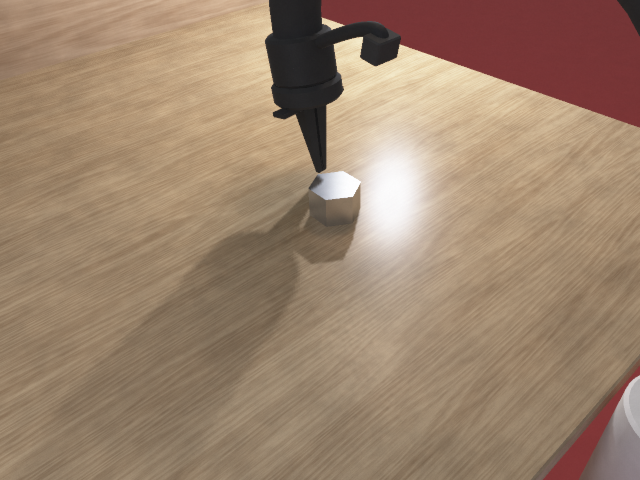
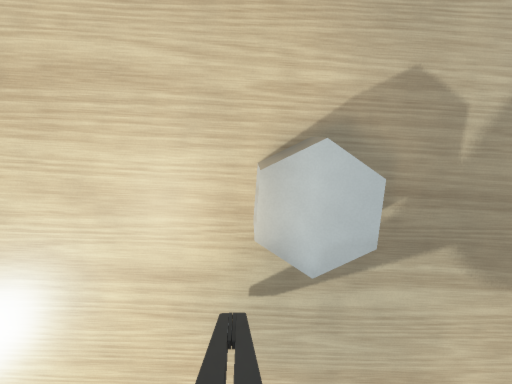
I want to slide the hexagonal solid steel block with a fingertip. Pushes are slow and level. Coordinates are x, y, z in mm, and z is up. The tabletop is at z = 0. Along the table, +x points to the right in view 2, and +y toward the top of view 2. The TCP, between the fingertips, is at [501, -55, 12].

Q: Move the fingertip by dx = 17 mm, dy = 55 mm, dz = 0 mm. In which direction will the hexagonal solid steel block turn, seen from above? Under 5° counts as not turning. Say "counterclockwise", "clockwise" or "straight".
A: clockwise

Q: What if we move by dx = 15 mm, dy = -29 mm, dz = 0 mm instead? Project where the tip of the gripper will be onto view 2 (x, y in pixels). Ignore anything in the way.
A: [261, 365]
